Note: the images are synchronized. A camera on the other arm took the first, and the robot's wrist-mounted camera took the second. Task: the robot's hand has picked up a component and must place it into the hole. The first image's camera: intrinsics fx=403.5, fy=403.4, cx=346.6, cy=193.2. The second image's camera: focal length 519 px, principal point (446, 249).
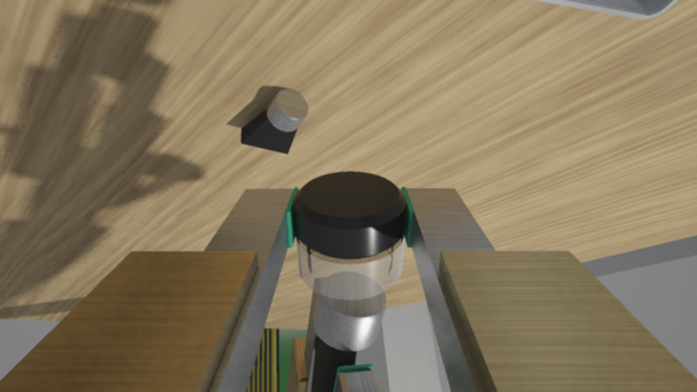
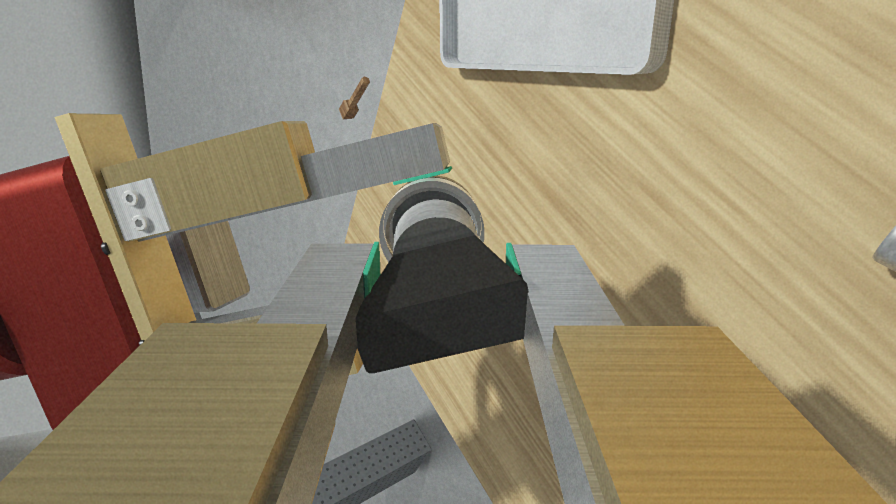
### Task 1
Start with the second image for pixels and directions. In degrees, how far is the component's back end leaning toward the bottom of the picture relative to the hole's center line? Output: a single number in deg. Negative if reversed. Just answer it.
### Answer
12
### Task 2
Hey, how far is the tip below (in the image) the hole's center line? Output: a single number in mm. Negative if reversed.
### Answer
-1
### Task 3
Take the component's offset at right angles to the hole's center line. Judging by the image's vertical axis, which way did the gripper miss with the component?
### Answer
Up
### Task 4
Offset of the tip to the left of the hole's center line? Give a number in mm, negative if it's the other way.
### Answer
-1
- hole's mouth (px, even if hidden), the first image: (350, 263)
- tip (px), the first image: (354, 292)
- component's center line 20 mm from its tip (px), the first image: (341, 337)
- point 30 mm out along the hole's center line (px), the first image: (350, 336)
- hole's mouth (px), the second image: (431, 233)
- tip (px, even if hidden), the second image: (435, 237)
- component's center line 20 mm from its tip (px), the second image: (438, 271)
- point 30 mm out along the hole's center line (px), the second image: (429, 257)
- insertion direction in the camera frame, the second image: [-0.01, -0.21, 0.98]
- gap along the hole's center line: 13 mm
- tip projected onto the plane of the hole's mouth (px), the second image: (436, 229)
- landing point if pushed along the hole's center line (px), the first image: (353, 260)
